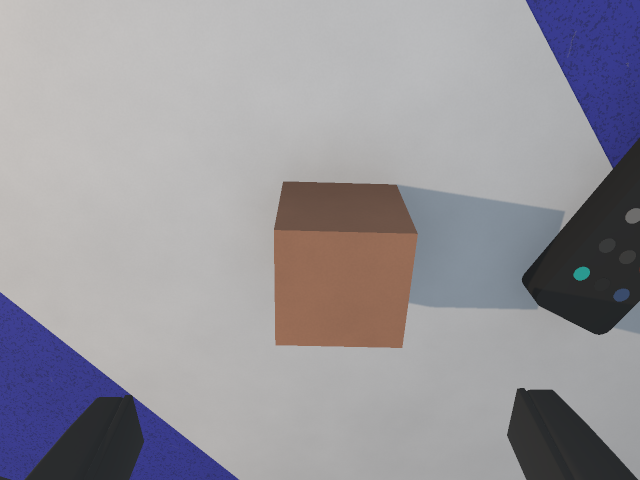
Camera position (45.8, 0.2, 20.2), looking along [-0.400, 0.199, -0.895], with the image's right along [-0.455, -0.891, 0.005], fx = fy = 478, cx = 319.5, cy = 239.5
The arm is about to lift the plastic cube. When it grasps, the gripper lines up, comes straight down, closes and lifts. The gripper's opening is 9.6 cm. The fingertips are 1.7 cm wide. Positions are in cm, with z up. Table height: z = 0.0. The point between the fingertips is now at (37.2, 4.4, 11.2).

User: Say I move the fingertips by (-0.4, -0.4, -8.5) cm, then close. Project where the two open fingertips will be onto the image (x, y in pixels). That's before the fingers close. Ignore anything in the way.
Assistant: (220, 263) and (449, 259)

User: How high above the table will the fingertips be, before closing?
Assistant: 2.7 cm

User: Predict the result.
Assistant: It's held firmly, and lifts cleanly.

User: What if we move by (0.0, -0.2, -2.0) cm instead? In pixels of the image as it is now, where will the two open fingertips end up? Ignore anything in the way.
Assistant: (168, 362) and (494, 356)

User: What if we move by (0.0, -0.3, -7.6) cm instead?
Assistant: (207, 267) and (447, 262)

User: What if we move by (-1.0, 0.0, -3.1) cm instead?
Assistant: (189, 364) and (486, 359)
